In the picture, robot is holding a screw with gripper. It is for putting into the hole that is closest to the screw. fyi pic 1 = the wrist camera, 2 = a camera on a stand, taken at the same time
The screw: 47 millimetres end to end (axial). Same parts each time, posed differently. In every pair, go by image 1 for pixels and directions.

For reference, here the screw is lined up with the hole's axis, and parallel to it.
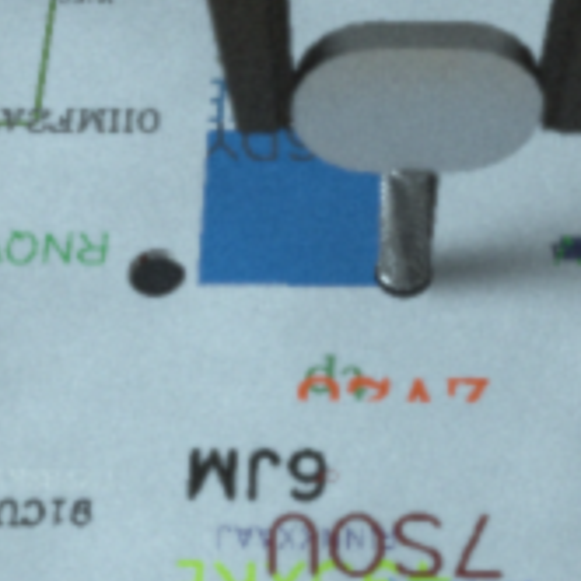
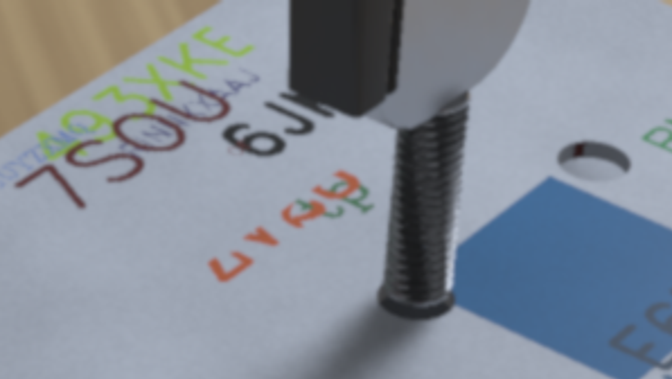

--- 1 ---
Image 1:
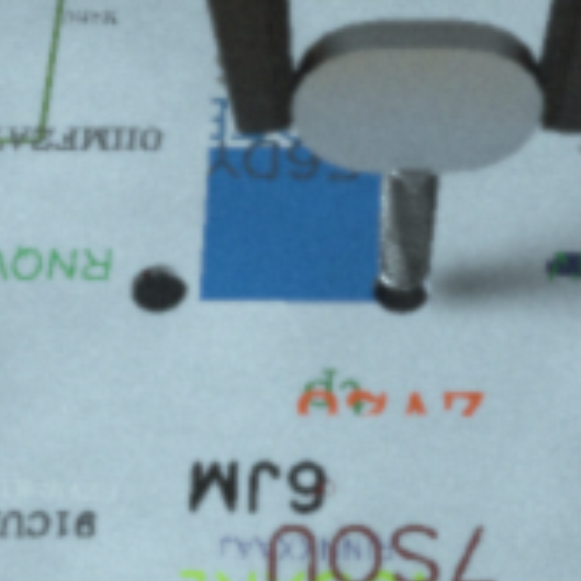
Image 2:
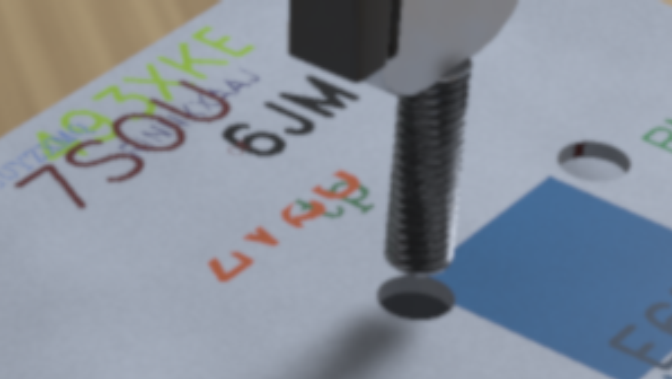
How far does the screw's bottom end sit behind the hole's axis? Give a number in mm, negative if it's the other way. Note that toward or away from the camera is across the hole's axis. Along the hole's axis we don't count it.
0.0
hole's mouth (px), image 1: (401, 289)
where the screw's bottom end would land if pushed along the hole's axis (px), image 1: (402, 290)
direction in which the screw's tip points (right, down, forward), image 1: [0.00, 0.41, 0.91]
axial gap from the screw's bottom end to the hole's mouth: 5.5 mm

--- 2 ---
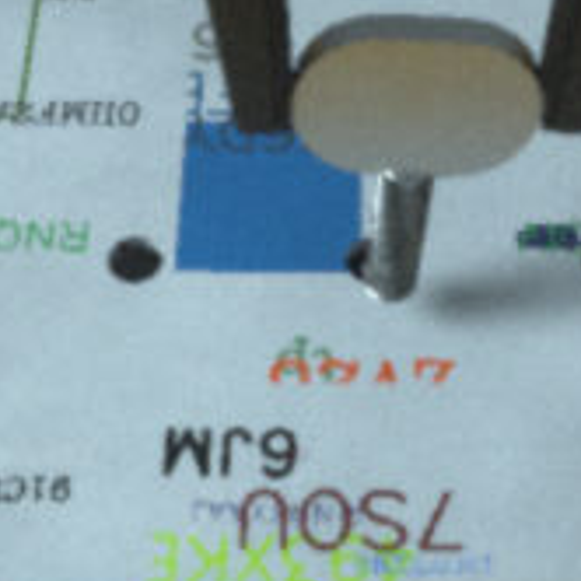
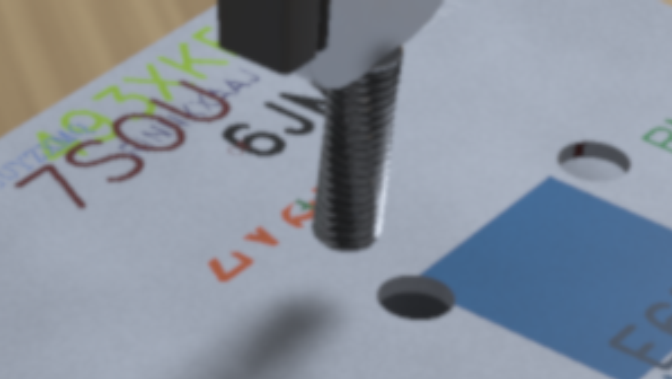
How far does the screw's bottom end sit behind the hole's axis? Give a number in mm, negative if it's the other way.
-8.6
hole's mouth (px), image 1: (373, 260)
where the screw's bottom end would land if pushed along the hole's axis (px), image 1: (389, 306)
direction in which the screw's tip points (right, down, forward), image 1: [-0.06, 0.48, 0.88]
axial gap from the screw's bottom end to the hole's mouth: 6.3 mm

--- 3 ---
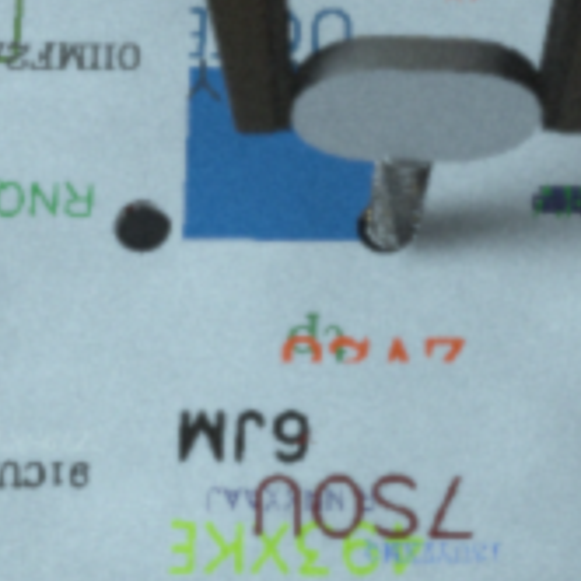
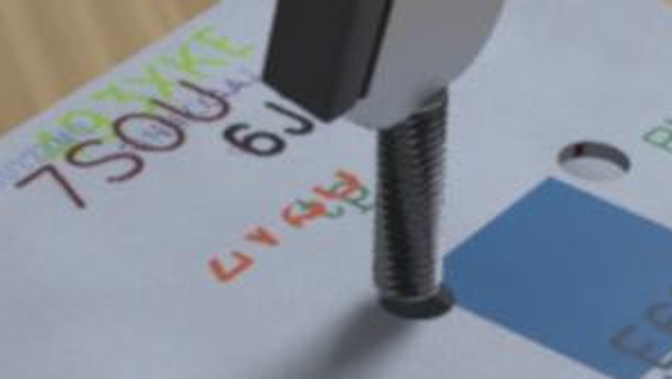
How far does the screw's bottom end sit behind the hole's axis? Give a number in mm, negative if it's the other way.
-0.8
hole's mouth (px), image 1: (384, 227)
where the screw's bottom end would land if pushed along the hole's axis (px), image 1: (391, 232)
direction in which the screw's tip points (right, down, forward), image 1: [-0.05, 0.20, 0.98]
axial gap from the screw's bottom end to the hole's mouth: 2.3 mm
